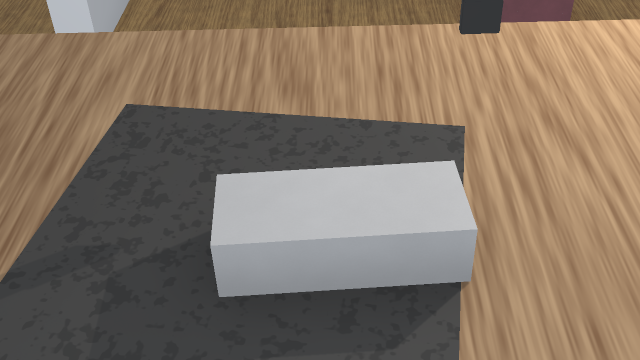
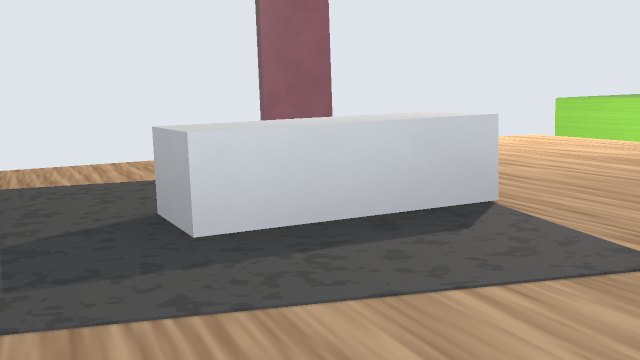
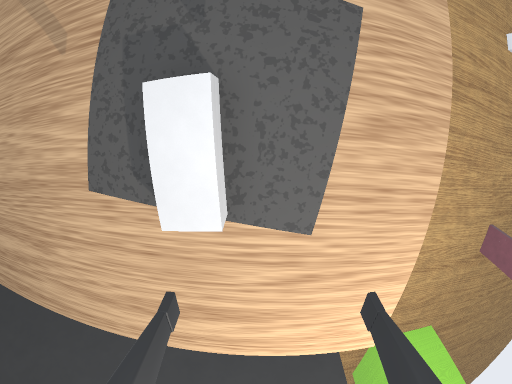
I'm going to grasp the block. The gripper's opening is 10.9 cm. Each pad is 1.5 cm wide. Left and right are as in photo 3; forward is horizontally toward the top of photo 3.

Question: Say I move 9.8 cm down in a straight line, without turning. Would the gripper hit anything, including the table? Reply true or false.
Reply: true
